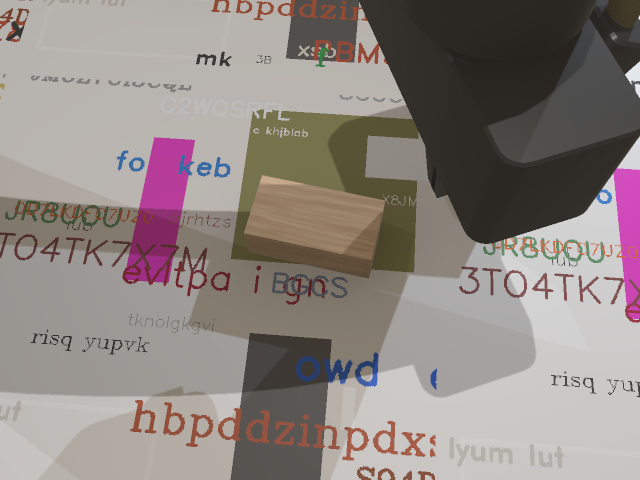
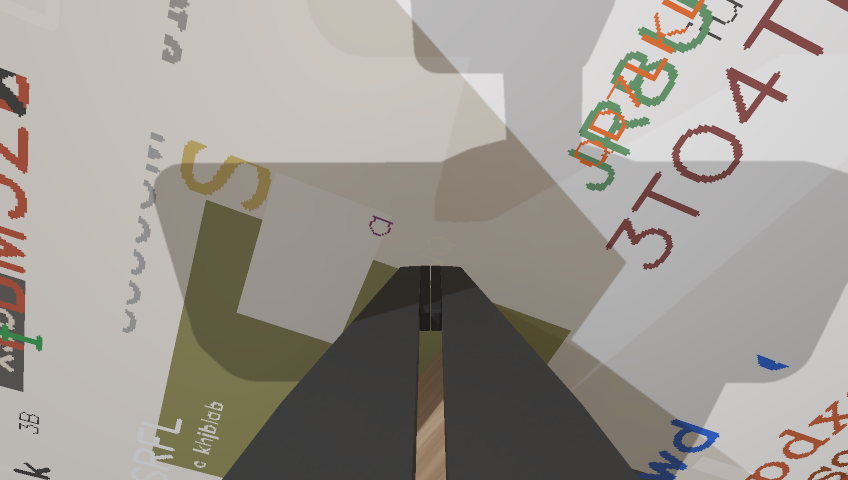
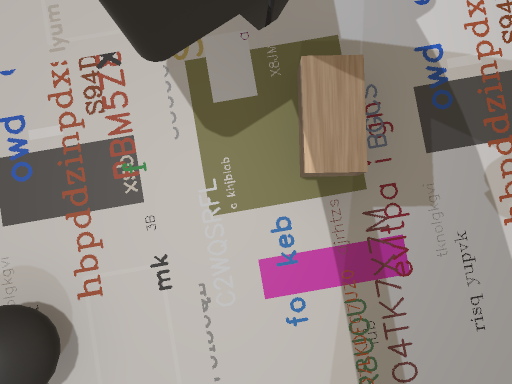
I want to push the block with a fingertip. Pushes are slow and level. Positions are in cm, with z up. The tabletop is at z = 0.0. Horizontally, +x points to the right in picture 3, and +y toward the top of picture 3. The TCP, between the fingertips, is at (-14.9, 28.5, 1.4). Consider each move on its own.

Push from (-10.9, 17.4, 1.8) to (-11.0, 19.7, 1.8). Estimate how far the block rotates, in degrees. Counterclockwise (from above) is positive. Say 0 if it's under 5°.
0

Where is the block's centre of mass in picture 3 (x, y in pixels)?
(330, 118)

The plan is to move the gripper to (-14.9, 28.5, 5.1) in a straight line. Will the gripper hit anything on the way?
No.

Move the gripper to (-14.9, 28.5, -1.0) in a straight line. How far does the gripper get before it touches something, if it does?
About 1.5 cm
